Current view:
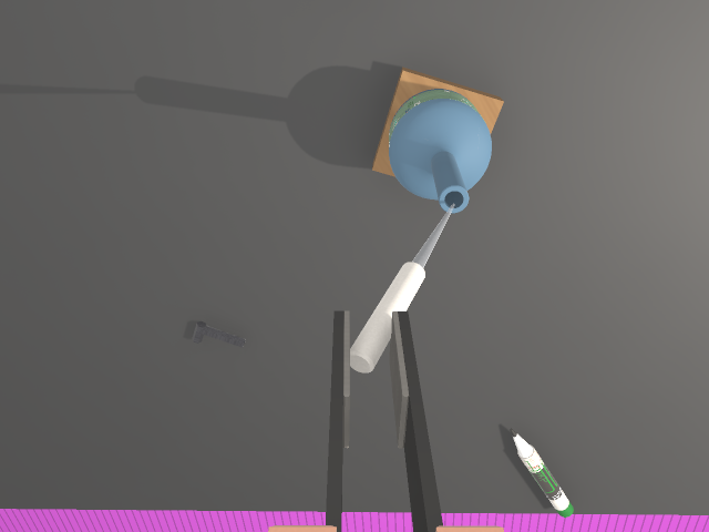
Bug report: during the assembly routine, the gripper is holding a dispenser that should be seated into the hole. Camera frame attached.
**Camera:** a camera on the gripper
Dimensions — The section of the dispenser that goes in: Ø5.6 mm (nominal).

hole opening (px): (454, 199)
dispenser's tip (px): (453, 204)
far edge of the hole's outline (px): (456, 208)
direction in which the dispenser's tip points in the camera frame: [0.42, -0.57, 0.71]
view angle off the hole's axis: 22.6 degrees
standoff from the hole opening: 2 mm
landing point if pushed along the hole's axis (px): (453, 202)
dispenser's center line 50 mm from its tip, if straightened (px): (468, 254)
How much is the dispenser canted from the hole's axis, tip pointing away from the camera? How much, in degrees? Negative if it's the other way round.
-1.4
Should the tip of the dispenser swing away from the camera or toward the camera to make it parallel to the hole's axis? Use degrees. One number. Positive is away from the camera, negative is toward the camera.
+1.4
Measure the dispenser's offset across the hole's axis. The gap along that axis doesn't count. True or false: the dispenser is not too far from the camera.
False
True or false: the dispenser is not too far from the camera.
False
